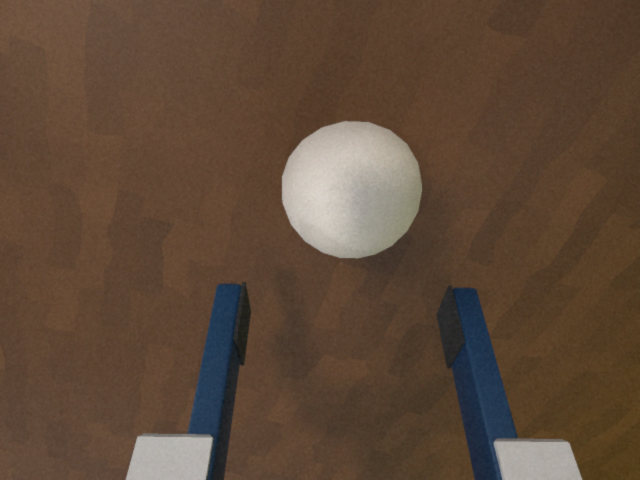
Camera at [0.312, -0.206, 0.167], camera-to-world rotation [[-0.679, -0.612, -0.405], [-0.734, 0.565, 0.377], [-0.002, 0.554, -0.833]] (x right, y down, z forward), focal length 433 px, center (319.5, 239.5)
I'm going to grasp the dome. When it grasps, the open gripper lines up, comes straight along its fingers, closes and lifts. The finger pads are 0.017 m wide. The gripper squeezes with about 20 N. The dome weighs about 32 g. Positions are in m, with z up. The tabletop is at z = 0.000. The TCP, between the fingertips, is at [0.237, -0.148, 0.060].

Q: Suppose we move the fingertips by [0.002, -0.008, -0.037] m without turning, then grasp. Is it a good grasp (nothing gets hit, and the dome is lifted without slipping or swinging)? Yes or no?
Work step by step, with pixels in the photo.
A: Open fingertips: [272, 220] and [433, 223]
Their height above the table: 0.022 m
Way in: clear.
The fingers overlap it by 0.007 m from their tips.
They meet a corner or a slope.
That's too steep for friction to hold.
Answer: No

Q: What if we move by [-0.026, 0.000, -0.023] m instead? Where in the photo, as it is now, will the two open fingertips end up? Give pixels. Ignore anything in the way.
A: [305, 293] and [464, 296]

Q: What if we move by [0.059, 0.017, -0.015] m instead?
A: [78, 186] and [279, 190]

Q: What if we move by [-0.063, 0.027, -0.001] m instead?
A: [319, 413] and [472, 415]

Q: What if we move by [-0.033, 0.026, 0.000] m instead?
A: [268, 380] and [434, 382]
